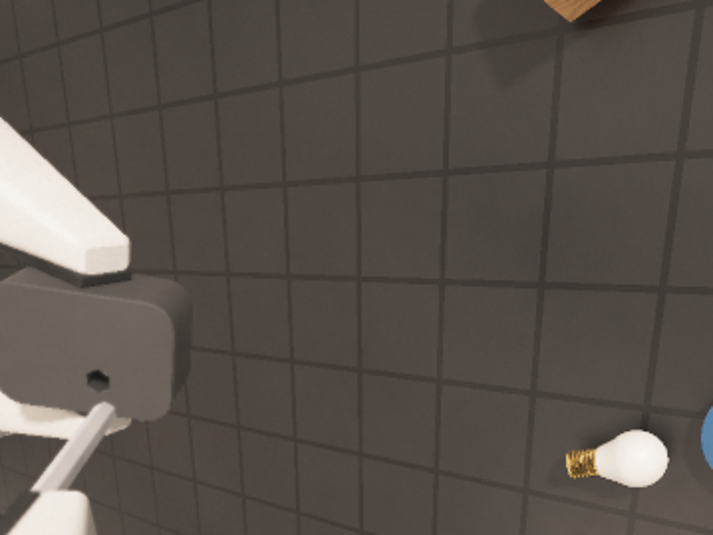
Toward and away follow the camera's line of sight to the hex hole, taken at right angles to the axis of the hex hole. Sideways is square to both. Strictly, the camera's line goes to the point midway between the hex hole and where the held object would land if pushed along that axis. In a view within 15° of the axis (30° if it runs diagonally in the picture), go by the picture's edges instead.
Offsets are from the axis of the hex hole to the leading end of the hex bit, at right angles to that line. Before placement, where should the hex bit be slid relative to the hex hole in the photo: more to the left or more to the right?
It should be slid more to the left.
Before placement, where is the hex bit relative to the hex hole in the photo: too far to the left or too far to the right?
It's too far to the right.
